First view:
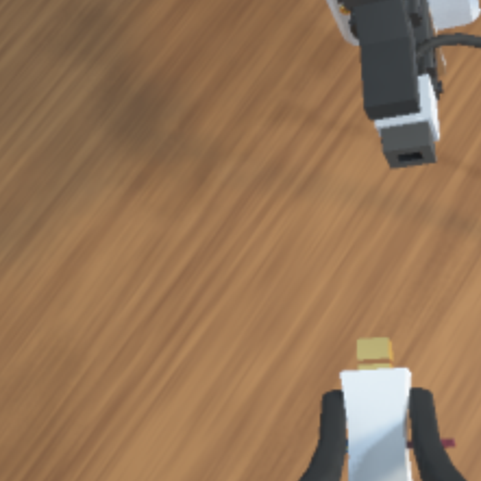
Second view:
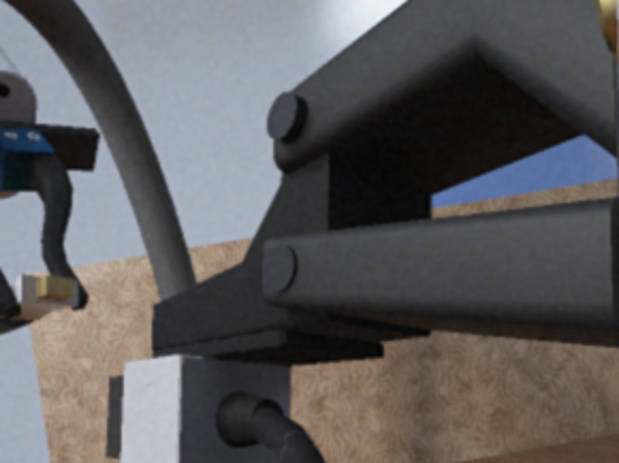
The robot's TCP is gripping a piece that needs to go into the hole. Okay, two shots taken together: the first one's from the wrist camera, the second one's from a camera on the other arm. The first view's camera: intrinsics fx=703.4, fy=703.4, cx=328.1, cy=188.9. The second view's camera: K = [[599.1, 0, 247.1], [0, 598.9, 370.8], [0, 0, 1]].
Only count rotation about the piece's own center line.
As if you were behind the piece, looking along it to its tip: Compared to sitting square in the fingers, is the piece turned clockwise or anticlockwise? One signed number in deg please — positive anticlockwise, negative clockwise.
11
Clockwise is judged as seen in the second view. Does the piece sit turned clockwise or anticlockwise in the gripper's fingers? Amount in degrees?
clockwise, 11°
